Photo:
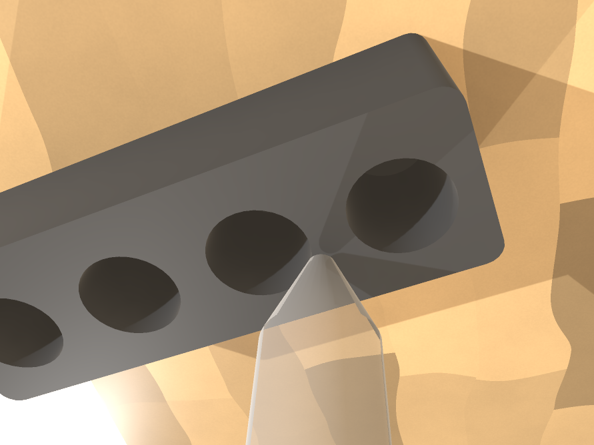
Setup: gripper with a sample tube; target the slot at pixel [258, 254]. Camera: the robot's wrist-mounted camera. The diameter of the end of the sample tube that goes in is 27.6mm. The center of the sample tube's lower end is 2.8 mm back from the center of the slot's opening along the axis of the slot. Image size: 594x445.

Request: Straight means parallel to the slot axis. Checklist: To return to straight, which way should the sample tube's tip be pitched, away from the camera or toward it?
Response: The tip should be pitched 7.6° away from the camera.
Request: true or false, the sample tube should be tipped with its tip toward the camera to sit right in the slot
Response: false
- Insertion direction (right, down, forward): [0.01, -0.51, 0.86]
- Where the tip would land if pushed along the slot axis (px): (321, 256)
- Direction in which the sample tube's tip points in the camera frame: [0.02, -0.62, 0.79]
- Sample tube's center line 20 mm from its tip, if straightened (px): (321, 318)
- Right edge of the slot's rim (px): (311, 258)
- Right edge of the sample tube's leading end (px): (334, 264)
